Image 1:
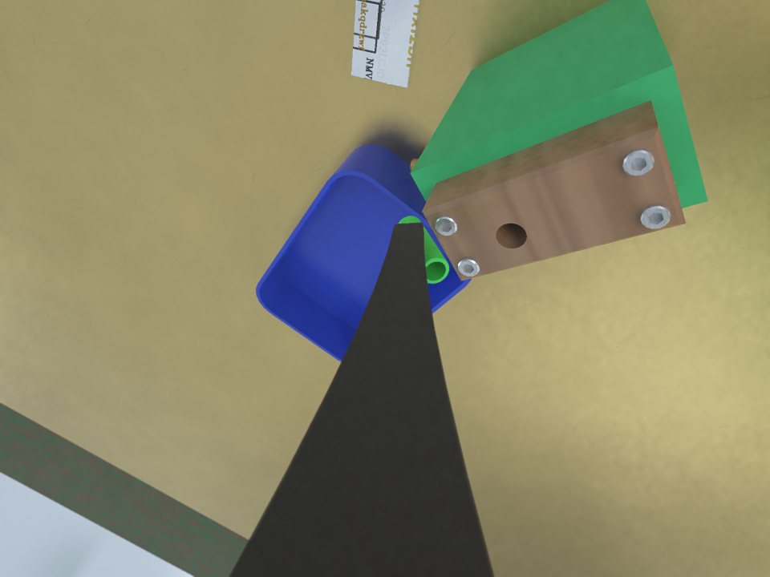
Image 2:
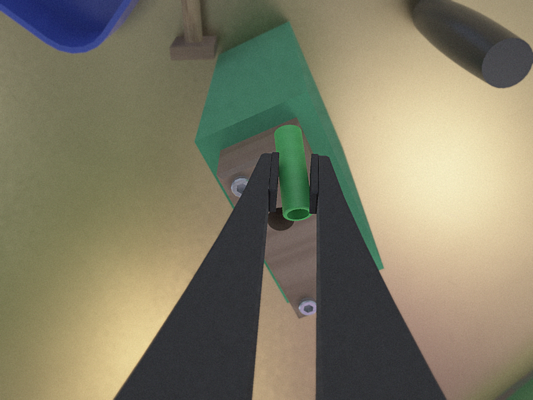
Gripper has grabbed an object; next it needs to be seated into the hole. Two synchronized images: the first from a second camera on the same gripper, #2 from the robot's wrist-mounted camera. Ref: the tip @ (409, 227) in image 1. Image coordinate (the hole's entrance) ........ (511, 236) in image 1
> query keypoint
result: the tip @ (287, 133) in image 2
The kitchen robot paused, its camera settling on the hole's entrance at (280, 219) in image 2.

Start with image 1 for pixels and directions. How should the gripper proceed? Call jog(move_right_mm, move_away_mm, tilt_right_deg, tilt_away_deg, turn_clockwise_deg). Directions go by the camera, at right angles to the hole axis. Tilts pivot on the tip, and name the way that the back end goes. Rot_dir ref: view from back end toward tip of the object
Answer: jog(27.0, -7.0, -28, 15, 0)
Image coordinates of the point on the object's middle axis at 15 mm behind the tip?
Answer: (424, 253)
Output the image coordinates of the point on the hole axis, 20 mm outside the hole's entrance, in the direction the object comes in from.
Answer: (501, 281)
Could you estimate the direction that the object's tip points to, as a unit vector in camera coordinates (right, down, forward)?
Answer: [-0.22, -0.52, 0.82]
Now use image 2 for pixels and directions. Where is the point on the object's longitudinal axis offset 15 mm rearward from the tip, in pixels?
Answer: (294, 181)
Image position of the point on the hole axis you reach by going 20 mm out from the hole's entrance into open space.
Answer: (283, 259)
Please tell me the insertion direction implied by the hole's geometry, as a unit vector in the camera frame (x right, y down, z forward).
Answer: [-0.01, -0.49, 0.87]
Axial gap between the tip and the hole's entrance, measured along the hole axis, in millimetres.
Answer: 2.0 mm
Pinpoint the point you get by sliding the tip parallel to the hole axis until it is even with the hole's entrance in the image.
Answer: (287, 130)
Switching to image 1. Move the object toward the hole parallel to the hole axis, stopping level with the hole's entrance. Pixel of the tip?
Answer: (411, 223)
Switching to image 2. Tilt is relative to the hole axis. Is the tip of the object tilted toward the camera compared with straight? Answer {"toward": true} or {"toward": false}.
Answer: {"toward": true}
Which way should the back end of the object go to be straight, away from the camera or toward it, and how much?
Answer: Toward the camera, 31.2 degrees.
